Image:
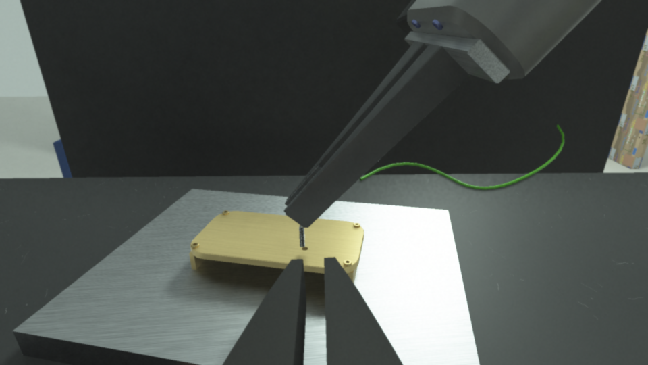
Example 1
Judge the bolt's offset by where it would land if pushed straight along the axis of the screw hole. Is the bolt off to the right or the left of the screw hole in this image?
The left
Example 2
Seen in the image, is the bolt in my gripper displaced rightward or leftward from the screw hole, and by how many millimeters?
Leftward, 1.4 mm
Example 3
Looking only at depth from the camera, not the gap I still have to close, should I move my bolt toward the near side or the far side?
Toward the far side.
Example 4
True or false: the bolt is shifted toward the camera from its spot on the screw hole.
True
